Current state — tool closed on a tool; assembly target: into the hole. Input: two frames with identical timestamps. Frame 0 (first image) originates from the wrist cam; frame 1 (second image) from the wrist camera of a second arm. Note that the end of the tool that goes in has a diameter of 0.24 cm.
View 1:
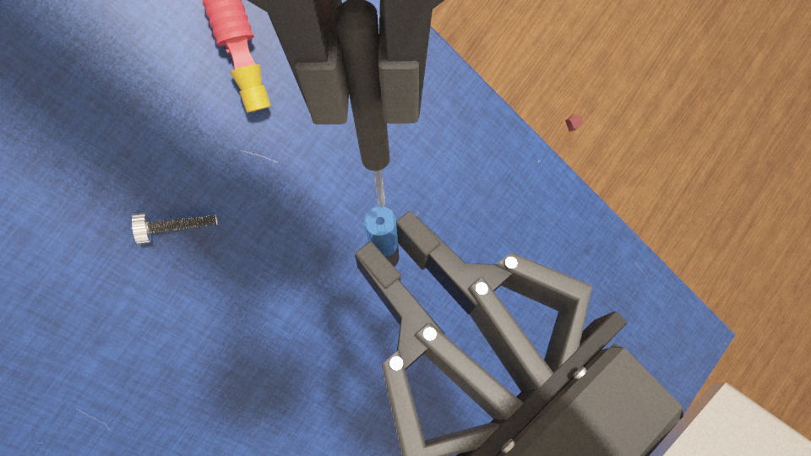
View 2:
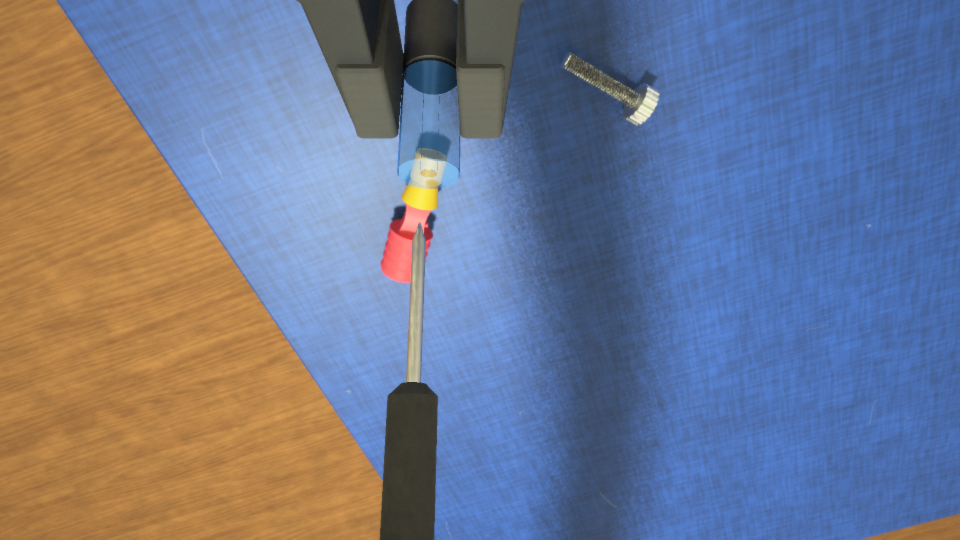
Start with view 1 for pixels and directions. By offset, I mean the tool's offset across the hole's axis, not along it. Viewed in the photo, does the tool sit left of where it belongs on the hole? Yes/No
No
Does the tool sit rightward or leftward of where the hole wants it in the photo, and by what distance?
Rightward, 1 mm
